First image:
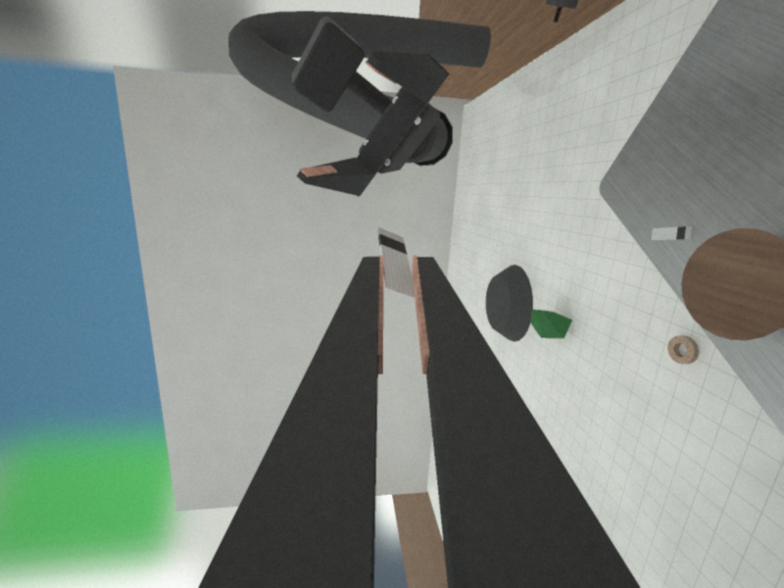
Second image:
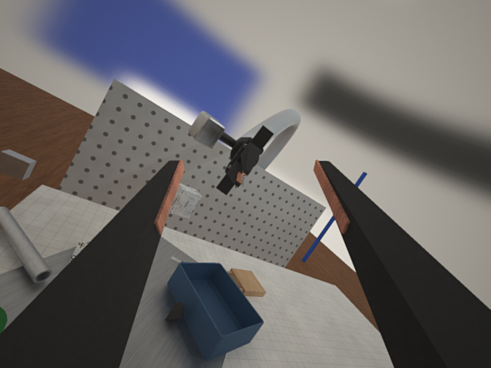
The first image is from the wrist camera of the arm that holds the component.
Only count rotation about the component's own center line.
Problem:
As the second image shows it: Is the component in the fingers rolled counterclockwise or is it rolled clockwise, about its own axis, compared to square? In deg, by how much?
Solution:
Counterclockwise, 26°

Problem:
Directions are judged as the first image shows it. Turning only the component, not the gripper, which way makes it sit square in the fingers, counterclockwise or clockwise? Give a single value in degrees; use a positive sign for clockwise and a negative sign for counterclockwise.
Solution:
-26
